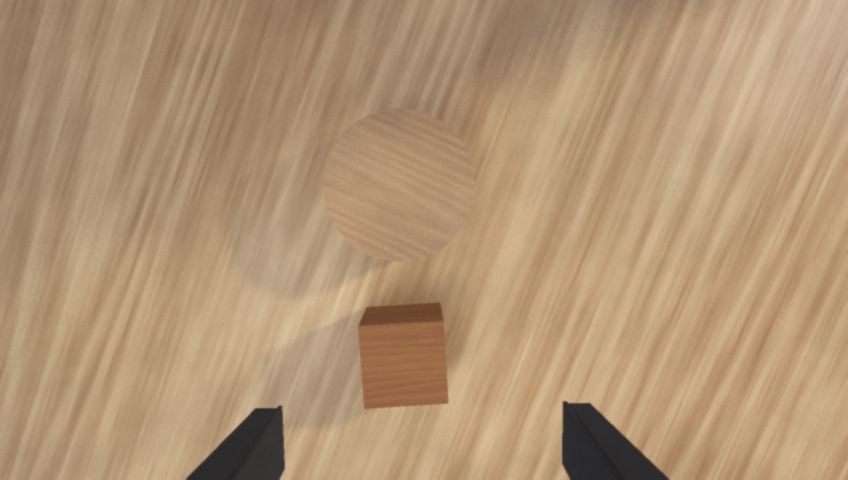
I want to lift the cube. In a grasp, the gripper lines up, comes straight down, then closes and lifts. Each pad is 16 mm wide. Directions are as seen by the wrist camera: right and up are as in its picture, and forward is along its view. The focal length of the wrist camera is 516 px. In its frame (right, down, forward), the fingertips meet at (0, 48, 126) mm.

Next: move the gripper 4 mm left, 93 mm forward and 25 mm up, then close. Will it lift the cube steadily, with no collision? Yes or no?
No

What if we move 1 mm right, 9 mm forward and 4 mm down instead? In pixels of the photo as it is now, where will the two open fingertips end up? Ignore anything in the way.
(297, 438) and (557, 433)

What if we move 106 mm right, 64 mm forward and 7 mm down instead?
(617, 388) and (800, 385)

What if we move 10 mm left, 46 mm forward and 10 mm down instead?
(292, 415) and (495, 411)

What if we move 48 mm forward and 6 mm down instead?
(322, 401) and (524, 398)

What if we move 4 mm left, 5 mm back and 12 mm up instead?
(261, 392) and (549, 388)

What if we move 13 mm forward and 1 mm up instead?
(297, 415) and (549, 411)
